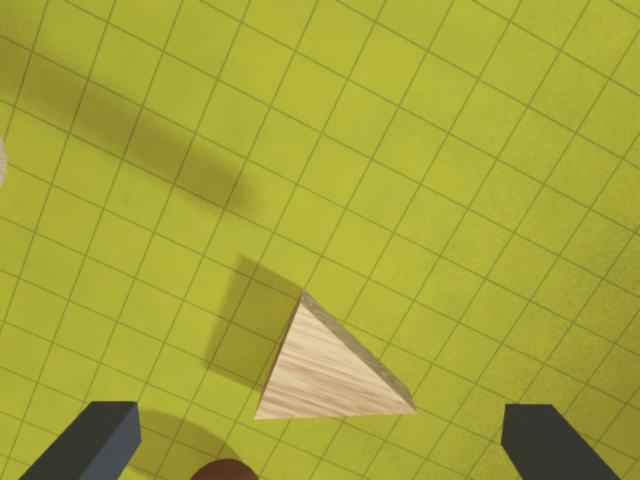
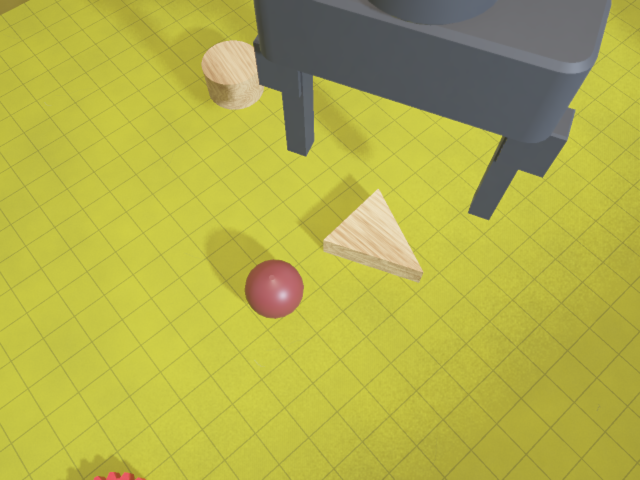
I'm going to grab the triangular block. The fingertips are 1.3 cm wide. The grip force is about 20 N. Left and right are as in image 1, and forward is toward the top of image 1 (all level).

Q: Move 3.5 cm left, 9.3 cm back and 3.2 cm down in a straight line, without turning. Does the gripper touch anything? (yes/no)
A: no
